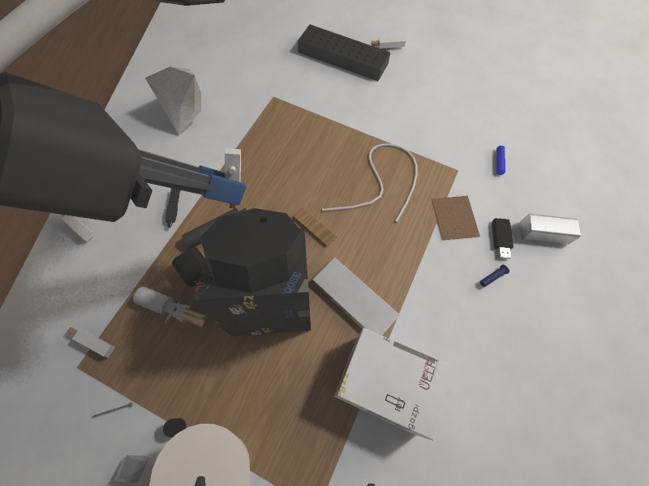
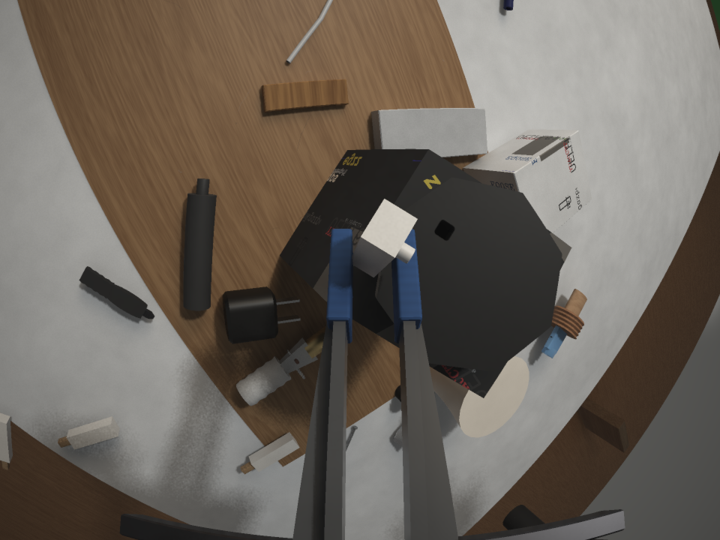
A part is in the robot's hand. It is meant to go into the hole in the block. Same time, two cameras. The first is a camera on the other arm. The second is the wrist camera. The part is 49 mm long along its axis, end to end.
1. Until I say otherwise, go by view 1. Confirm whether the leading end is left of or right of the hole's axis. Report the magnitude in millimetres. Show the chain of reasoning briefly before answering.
Leading end at (232, 206), hole at (262, 219)
Gap along the axis ≈ 3.0 mm
Pushed straight in, it lands at (233, 209)
Its miss has a component of 27.1 px left
Scale that way ≈ 1.26 px/mm
Offset = 27.1 / 1.26 = 21.5 mm
Answer: 21.5 mm left

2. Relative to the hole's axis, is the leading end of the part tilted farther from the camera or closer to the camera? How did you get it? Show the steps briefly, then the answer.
If it were straight, the part would be seen about 60° from end-on
It's seen about 58° from end-on
Its rear end leans 60 - 58 = 2° closer to the camera, so its leading end points farther from the camera
Answer: farther

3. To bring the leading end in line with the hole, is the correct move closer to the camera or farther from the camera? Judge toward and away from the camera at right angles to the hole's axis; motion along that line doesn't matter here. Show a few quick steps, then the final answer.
View 1: leading end at (232, 206), hole at (262, 219)
View 2: leading end at (366, 261), hole at (444, 230)
Let g be the gap along the axis, d the offset away from view 1's camera, and s the offset to the right in view 1
s ≈ -21.5 mm
In view 1 it looks 13.8 mm out along the axis: 0.85 g + 0.53 d + 0.02 s = 13.8
In view 2 it looks -3.5 mm across the axis (down is positive): -0.77 d - 0.63 s = -3.5
Solving: g = 2.9 mm, d = 22.1 mm
Answer: closer

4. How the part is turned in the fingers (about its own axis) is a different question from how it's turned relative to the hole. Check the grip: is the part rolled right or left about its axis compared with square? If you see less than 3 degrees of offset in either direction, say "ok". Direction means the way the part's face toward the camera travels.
left

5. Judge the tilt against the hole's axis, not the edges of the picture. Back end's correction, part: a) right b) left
b
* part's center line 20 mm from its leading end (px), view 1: (232, 185)
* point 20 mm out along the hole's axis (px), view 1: (259, 197)
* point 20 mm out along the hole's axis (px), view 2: (457, 223)
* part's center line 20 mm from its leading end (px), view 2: (373, 250)
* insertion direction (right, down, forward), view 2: [0.00, 0.01, 1.00]
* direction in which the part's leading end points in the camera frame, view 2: [-0.11, 0.14, 0.98]
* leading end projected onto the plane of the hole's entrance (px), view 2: (366, 261)
